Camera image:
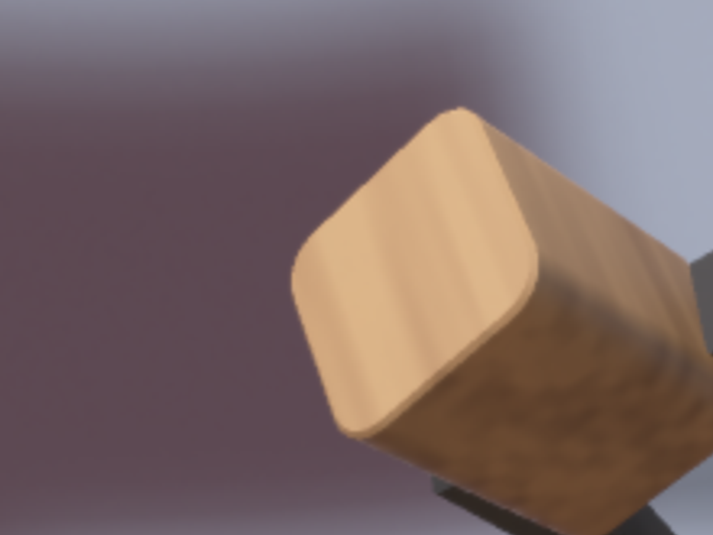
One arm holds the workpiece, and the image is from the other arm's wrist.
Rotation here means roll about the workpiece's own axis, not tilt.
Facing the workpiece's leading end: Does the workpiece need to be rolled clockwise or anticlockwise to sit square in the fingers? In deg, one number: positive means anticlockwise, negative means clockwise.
-13
